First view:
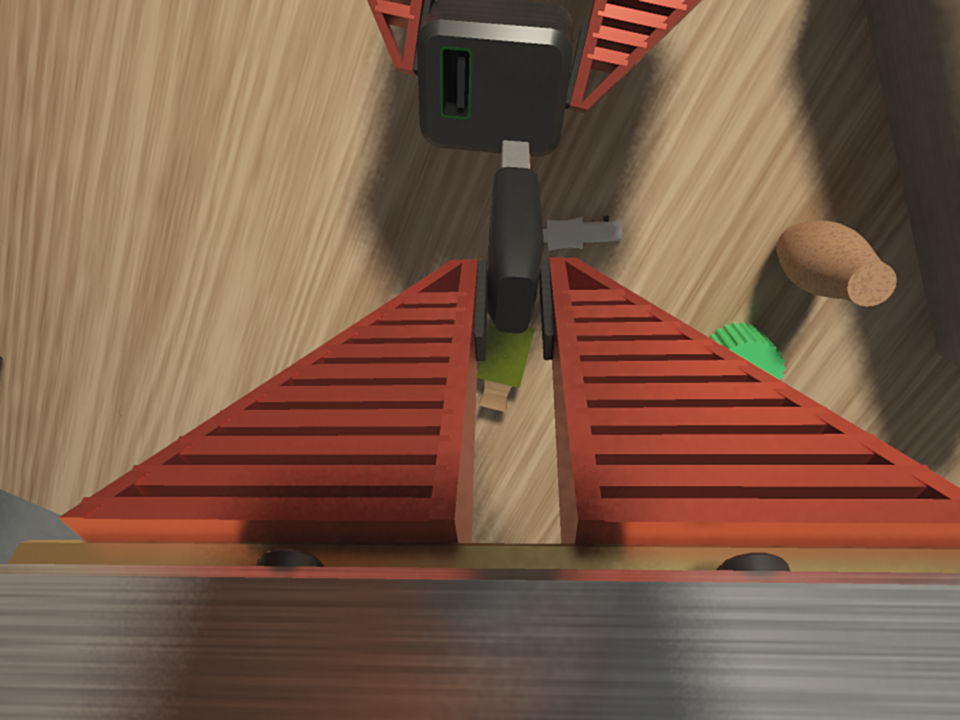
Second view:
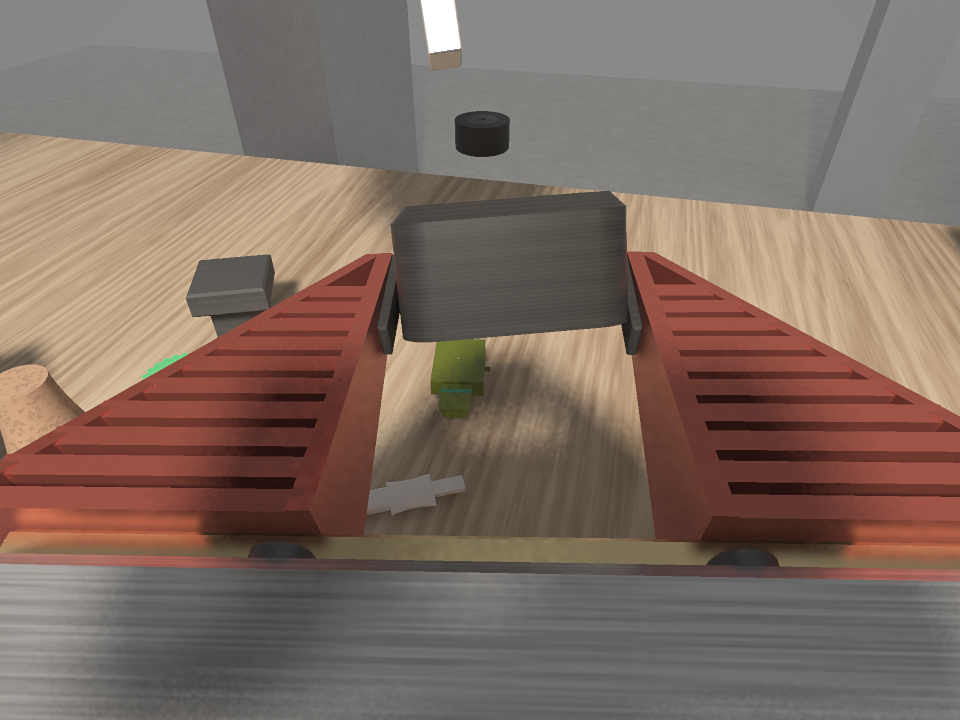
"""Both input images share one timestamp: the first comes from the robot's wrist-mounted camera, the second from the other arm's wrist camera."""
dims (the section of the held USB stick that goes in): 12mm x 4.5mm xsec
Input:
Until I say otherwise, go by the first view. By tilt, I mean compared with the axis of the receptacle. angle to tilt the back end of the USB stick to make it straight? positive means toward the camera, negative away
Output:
-3°
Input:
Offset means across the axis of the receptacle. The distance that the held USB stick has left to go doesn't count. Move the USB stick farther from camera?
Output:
No
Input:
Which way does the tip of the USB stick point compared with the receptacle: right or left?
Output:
Left
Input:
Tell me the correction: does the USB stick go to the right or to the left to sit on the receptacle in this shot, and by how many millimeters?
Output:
To the left, 13.7 millimeters
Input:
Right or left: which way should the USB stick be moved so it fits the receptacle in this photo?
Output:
left
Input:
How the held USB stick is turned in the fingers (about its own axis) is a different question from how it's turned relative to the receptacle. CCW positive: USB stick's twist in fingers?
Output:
-6°
